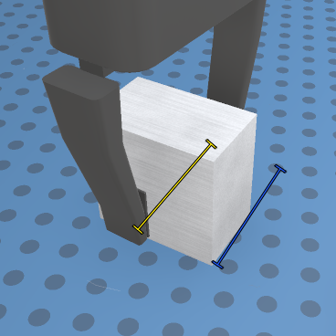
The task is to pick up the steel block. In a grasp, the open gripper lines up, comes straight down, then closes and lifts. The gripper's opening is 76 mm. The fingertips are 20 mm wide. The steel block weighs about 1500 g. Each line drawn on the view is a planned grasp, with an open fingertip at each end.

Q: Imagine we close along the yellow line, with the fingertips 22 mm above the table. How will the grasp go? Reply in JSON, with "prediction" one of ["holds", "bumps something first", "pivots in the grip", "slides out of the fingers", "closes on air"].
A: {"prediction": "holds"}
